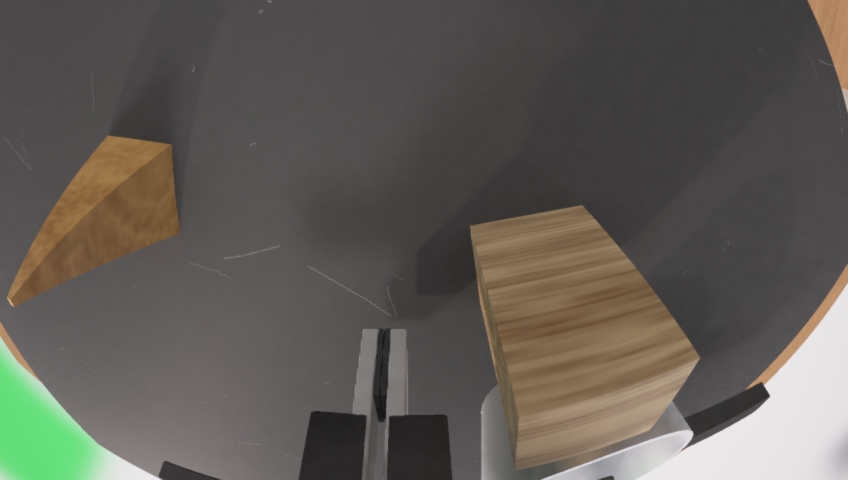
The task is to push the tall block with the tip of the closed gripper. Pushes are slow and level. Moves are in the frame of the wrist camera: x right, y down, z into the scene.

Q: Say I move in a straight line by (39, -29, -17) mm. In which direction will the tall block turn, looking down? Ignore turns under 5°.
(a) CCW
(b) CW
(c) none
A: b
